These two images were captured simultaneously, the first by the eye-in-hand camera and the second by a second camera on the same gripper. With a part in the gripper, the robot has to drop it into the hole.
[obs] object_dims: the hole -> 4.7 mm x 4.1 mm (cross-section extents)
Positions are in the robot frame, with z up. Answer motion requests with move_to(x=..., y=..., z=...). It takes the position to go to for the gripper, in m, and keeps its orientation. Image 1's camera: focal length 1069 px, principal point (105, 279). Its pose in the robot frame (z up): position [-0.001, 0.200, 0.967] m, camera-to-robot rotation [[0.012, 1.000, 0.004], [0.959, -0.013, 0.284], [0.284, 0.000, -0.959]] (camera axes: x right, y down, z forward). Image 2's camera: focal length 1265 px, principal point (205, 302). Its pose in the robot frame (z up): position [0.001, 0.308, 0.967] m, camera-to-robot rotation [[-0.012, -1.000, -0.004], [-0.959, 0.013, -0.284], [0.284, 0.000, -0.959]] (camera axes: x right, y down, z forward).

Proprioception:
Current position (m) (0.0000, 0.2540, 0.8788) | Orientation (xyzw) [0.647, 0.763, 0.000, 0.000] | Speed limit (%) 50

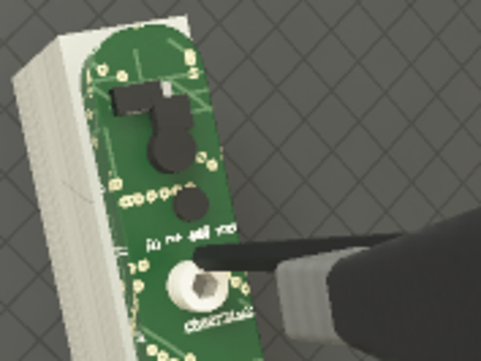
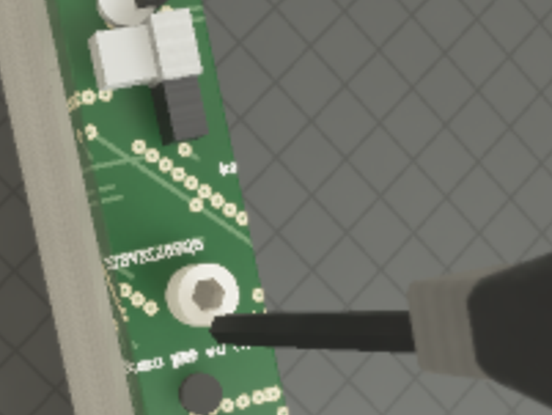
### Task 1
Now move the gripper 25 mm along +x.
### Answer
move_to(x=0.0250, y=0.2540, z=0.8788)
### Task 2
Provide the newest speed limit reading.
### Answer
50%
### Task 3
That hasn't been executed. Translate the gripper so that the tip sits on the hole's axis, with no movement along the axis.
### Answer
move_to(x=0.0043, y=0.2551, z=0.8788)
